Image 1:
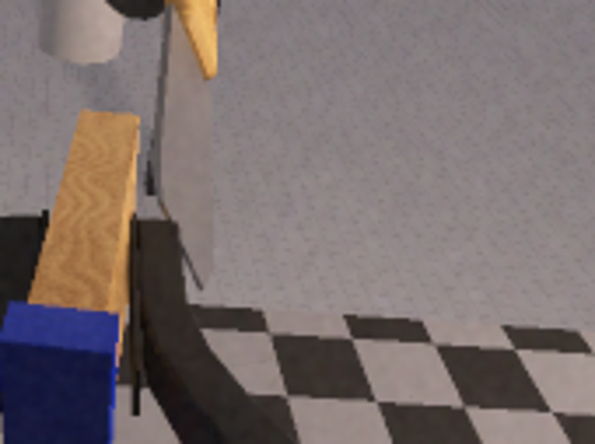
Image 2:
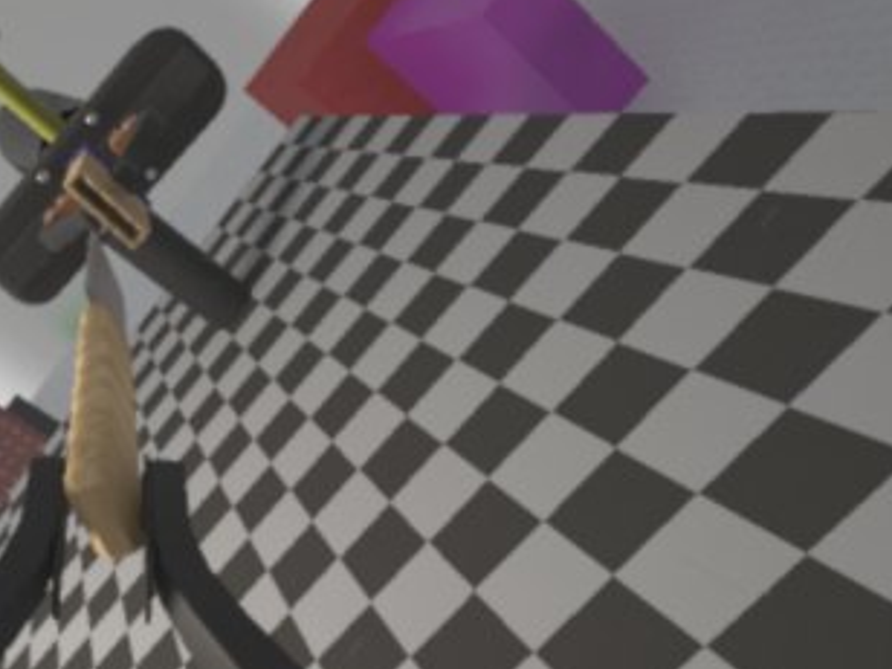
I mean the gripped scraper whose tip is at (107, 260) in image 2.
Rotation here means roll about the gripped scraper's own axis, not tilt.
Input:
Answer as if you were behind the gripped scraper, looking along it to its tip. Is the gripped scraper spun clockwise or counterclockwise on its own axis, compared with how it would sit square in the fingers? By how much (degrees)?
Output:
Counterclockwise, 25°
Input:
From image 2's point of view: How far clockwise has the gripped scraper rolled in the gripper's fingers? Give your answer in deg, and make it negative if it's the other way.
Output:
-25
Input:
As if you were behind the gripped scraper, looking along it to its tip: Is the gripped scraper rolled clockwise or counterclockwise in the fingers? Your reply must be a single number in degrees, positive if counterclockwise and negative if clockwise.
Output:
25
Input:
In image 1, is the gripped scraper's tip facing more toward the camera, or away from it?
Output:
Toward
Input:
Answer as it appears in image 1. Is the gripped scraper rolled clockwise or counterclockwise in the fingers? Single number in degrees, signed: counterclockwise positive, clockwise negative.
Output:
-25
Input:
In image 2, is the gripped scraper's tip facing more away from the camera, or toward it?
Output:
Away
